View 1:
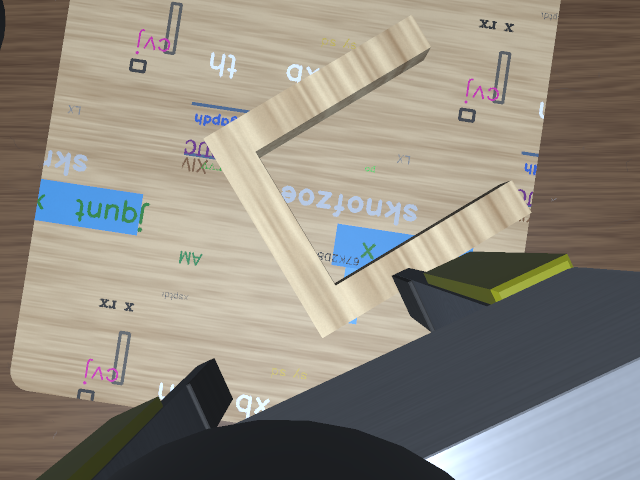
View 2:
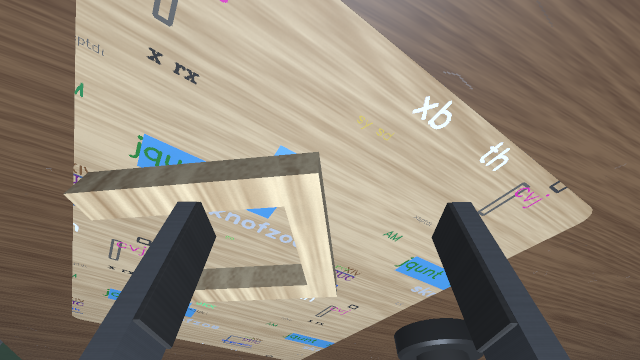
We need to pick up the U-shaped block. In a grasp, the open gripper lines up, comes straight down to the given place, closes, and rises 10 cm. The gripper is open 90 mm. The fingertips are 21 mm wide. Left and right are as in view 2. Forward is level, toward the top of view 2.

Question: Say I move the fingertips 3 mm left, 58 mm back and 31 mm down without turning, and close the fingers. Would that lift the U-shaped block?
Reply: Yes

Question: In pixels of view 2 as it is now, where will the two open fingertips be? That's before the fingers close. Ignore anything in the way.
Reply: (247, 242) and (388, 242)

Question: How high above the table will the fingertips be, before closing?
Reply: 8 mm
